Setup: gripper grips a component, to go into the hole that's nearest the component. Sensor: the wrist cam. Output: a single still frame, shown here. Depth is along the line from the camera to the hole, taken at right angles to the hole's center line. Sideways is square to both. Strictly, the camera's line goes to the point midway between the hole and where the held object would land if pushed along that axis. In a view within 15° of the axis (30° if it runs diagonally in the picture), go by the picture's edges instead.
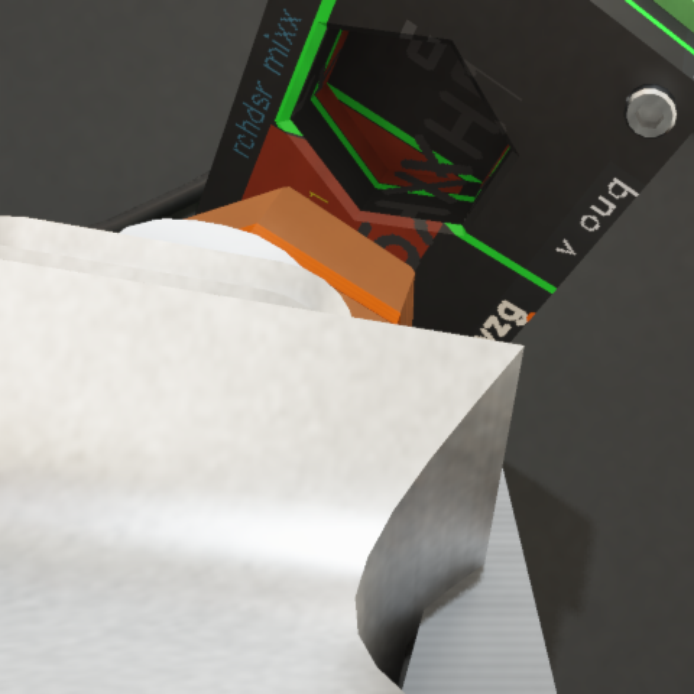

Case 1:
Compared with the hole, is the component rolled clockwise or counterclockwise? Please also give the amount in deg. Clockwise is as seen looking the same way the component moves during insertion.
counterclockwise, 23 degrees
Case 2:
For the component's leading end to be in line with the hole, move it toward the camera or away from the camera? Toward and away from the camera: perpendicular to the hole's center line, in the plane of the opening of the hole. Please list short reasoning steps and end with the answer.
Tip at (297, 299), hole at (398, 139)
Gap along the axis ≈ 25.8 mm
Pushed straight in, it lands at (384, 173)
Its miss has a component of 35.4 px away from the camera
Scale that way ≈ 6.43 px/mm
Offset = 35.4 / 6.43 = 5.5 mm
Answer: toward
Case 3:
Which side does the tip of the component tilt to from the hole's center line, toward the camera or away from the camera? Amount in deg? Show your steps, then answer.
If it were straight, the component would be seen about 49° from end-on
It's seen about 42° from end-on
Its rear end leans 49 - 42 = 7° toward the camera, so its tip points away from the camera
Answer: away, 7 degrees
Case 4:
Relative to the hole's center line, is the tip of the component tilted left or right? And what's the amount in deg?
left, 3 degrees
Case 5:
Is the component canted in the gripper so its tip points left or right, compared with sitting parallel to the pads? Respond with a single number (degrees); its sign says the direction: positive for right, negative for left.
0
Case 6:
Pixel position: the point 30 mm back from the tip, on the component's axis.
(157, 547)
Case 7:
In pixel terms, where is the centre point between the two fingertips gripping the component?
(180, 512)
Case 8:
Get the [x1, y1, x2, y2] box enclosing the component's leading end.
[173, 191, 410, 388]
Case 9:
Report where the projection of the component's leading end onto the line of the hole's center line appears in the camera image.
(309, 263)
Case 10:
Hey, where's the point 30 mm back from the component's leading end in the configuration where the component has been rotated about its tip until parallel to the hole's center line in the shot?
(118, 558)
